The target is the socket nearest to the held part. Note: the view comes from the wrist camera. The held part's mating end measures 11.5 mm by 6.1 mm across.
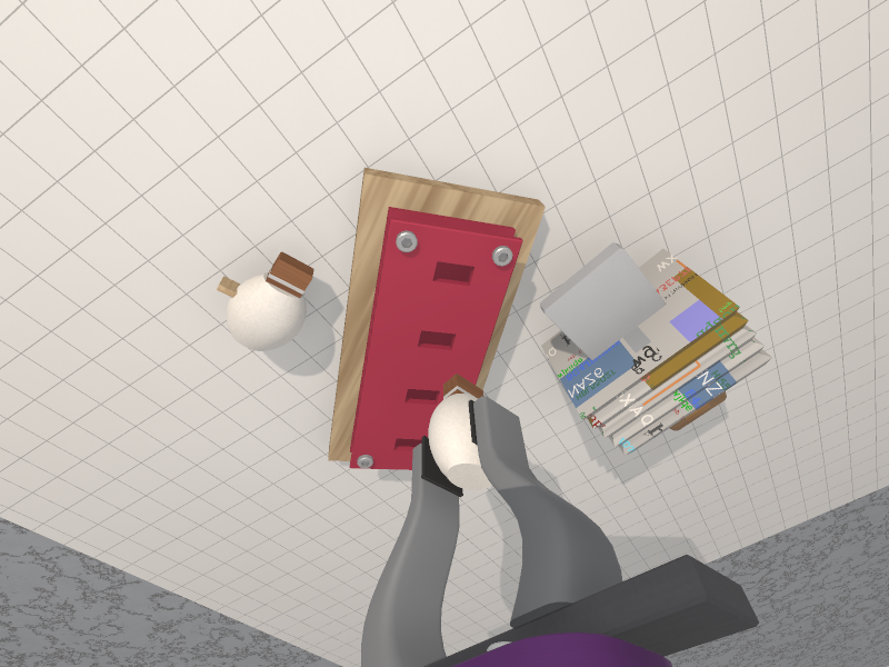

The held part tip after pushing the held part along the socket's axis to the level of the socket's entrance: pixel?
(453, 351)
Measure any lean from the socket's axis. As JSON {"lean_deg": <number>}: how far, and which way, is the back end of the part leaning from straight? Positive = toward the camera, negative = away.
{"lean_deg": -3}
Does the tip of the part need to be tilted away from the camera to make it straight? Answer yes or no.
yes
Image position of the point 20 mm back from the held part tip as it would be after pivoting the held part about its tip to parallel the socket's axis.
(476, 433)
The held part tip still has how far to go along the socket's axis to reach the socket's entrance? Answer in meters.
0.019 m
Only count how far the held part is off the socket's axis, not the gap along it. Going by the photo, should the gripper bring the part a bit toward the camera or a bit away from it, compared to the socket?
A bit toward the camera, 6 mm.
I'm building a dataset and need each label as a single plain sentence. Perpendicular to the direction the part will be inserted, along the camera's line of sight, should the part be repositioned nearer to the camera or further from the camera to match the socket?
It should be repositioned nearer to the camera.
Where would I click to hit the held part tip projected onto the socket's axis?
(445, 375)
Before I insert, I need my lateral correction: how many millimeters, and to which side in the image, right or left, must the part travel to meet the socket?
5 mm, left
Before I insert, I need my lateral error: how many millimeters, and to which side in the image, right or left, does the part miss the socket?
5 mm, right
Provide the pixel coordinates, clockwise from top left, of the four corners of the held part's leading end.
(444, 383), (456, 373), (482, 389), (469, 399)
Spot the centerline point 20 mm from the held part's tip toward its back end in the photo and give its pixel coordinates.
(467, 437)
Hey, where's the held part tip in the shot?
(463, 386)
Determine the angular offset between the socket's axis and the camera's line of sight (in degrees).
36
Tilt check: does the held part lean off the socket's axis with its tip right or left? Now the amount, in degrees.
8° right
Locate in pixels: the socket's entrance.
(436, 340)
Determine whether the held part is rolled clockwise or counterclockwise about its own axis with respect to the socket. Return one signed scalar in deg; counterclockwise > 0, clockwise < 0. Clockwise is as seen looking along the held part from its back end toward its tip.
-29
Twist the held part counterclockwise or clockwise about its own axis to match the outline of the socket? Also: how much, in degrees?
29° counterclockwise
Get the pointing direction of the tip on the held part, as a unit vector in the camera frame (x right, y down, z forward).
[-0.03, -0.62, 0.78]
